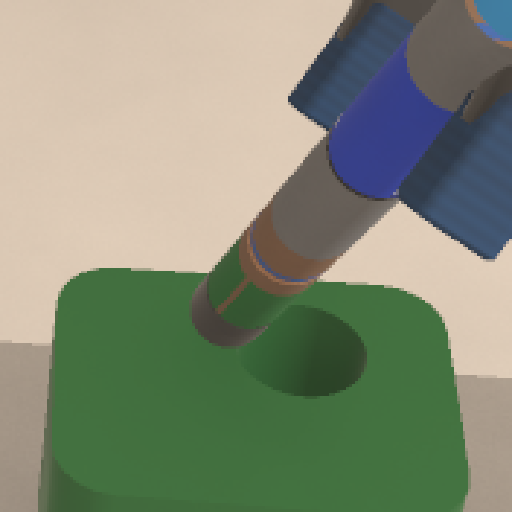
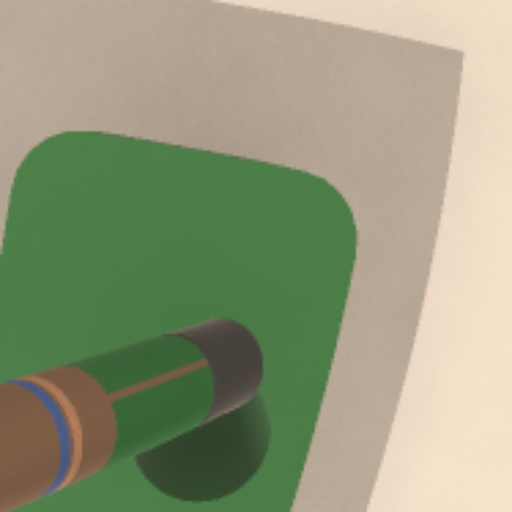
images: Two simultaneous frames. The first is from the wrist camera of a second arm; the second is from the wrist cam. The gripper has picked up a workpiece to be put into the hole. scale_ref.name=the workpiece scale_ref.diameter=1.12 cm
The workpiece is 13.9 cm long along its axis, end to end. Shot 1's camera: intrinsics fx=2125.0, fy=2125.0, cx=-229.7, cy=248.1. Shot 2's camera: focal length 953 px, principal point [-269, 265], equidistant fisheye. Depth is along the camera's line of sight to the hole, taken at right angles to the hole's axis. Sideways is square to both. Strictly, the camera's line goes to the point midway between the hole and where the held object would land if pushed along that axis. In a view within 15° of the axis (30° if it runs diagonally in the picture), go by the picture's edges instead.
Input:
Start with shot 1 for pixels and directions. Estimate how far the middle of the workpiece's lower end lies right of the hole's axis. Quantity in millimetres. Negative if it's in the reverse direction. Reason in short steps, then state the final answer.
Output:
Leading end at [226, 312], hole at [300, 349]
Gap along the axis ≈ 6.4 mm
Pushed straight in, it lands at [221, 342]
Its miss has a component of 79.1 px left
Scale that way ≈ 6.91 px/mm
Offset = 79.1 / 6.91 = 11.4 mm
Final answer: -11.4
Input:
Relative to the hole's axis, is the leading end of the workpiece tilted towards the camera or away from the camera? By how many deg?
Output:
31 degrees away
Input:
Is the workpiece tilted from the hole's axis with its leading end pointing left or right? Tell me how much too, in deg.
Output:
10 degrees left
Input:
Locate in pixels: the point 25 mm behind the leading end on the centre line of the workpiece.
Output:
[266, 269]
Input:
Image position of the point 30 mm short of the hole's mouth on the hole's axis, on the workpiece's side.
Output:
[332, 197]
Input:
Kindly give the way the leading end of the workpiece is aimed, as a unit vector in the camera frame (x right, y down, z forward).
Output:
[-0.01, 0.26, 0.97]
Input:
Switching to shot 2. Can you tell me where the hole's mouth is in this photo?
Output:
[201, 434]
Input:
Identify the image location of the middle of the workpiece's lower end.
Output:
[227, 362]
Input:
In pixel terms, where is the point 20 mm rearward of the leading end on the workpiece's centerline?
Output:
[142, 395]
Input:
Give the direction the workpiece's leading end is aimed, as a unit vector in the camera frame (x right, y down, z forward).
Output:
[0.84, -0.10, 0.54]
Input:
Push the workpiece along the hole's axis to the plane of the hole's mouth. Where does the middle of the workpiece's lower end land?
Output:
[223, 350]
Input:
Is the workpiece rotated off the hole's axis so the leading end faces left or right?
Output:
right
